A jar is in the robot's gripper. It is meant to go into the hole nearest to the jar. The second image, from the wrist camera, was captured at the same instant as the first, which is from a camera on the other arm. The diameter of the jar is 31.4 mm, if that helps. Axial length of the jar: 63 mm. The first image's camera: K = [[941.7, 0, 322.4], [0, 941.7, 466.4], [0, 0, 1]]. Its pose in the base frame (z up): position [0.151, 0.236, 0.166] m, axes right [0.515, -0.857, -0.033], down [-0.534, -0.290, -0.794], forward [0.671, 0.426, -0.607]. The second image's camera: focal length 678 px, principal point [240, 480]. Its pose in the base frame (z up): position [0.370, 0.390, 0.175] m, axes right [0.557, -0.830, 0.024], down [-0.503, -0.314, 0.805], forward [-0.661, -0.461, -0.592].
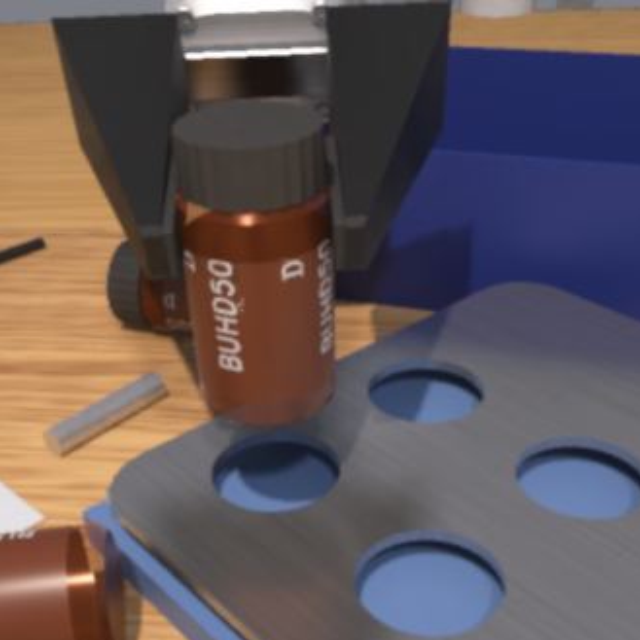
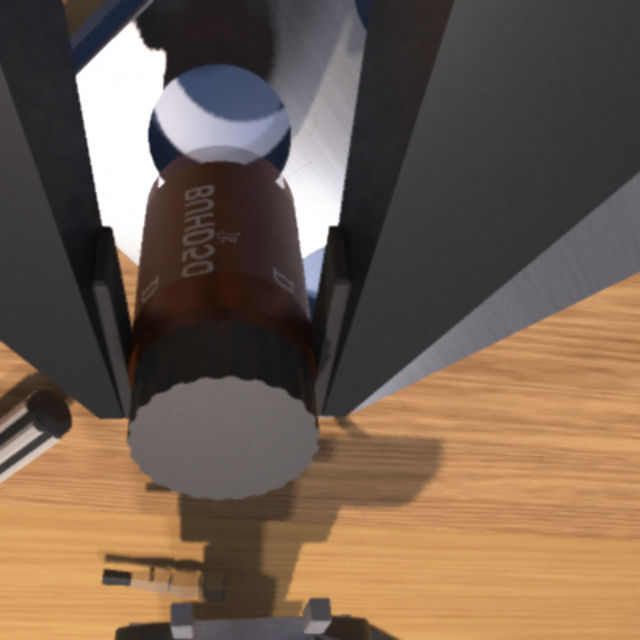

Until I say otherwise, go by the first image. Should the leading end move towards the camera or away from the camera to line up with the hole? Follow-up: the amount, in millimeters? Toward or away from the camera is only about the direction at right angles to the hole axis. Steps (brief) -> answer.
The first image: leading end at [269, 393], hole at [275, 469]
The second image: leading end at [220, 214], hole at [219, 142]
Let g be the gap along the axis, d the offset away from the first image's camera, and s the offset to the right in the first image
s ≈ -0.1 mm
In the first image it looks 17.9 mm out along the axis: 0.8 g + 0.61 d = 17.9
In the second image it looks 13.5 mm out along the axis: 0.46 g - 0.89 d - 0.04 s = 13.5
Solving: g = 24.3 mm, d = -2.6 mm
Answer: 2.6 mm away
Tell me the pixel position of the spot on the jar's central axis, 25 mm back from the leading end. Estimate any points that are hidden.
[261, 297]
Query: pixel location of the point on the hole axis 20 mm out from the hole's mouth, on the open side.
[270, 403]
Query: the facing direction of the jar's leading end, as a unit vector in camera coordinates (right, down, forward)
[0.03, 0.79, 0.61]
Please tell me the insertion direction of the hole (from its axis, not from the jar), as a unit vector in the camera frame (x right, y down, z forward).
[0.03, 0.79, 0.61]
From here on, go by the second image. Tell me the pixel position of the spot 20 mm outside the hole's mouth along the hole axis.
[220, 191]
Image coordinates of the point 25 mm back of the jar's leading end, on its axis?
[221, 290]
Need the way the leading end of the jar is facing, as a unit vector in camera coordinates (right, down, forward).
[-0.02, -0.81, 0.59]
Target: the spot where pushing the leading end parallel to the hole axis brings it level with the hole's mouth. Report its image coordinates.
[219, 153]
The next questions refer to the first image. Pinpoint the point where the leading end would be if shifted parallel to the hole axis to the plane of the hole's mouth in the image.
[275, 475]
